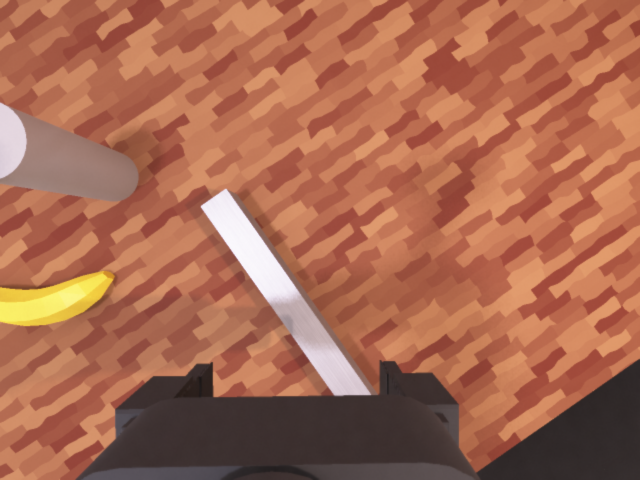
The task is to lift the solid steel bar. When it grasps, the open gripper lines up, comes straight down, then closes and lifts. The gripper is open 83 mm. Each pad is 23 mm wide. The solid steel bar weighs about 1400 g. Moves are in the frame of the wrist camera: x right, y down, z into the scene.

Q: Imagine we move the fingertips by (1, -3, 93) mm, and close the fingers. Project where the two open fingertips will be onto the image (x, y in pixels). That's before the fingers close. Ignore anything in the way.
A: (256, 324) and (357, 323)

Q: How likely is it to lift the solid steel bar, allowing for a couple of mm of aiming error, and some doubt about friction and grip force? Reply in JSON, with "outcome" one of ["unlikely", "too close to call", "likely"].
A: {"outcome": "unlikely"}

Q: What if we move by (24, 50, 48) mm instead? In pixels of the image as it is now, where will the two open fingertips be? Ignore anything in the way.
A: (276, 424) and (401, 422)

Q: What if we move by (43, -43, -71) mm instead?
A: (281, 353) and (602, 350)
